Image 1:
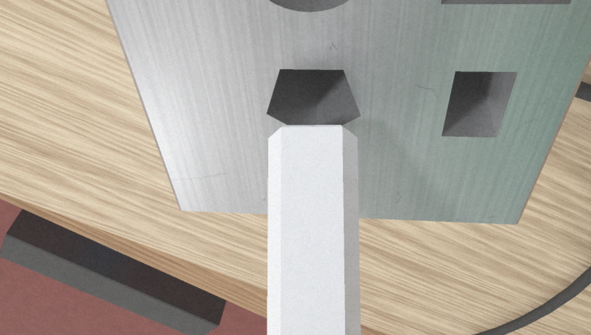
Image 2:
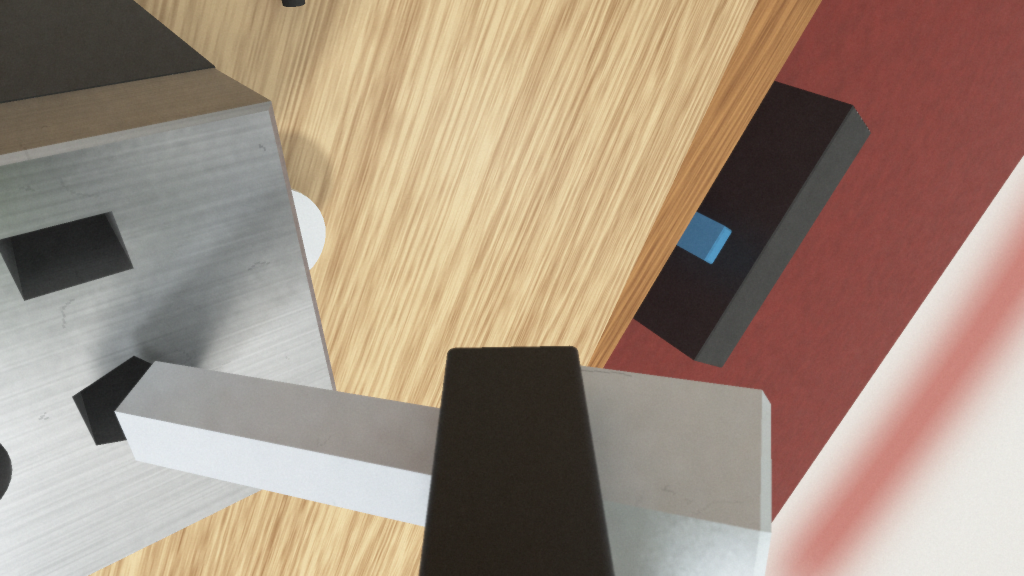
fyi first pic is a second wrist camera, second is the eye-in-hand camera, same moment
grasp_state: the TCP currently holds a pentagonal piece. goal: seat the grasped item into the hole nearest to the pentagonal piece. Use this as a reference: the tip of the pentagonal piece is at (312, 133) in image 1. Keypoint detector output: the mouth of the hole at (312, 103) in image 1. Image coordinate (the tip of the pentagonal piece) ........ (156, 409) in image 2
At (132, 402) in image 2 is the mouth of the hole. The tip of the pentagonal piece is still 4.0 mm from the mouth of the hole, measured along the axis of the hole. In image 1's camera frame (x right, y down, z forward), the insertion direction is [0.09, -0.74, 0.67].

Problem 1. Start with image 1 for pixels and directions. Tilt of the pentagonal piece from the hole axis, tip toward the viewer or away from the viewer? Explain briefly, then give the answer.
If it were straight, the pentagonal piece would be seen about 44° from end-on
It's seen about 78° from end-on
Its tail end leans 78 - 44 = 34° away from the viewer, so its tip points toward the viewer
Answer: Toward

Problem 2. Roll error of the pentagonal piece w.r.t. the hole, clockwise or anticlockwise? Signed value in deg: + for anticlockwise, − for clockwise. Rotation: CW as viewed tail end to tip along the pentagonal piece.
-2

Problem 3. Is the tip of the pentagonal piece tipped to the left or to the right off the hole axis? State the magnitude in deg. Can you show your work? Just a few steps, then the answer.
Tip at (312, 133)
20 mm back along its center line: (313, 271)
If it were straight, that would be at (300, 247)
The difference has a component of 16.2 px to the right
At about 7.57 px/mm, that's 16.2 / 7.57 = 2.1 mm
Its tail end leans asin(2.1 / 20) = 6° that way, so its tip points to the left
Answer: Left, 6 degrees

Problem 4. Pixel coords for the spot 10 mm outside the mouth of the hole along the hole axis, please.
(307, 151)

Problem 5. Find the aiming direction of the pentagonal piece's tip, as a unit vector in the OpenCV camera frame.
[0.00, -0.99, 0.13]

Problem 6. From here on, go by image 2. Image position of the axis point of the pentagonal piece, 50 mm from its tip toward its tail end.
(491, 474)

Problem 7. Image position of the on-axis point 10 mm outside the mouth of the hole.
(148, 442)

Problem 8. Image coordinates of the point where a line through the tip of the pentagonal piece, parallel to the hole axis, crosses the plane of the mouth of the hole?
(150, 395)

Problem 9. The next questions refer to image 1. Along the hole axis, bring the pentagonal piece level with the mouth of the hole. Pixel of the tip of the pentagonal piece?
(314, 115)

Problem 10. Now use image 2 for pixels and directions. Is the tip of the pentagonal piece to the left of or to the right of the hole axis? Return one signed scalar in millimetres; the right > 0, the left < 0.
2.4

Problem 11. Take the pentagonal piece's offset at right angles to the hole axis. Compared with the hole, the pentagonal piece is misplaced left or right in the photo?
Right
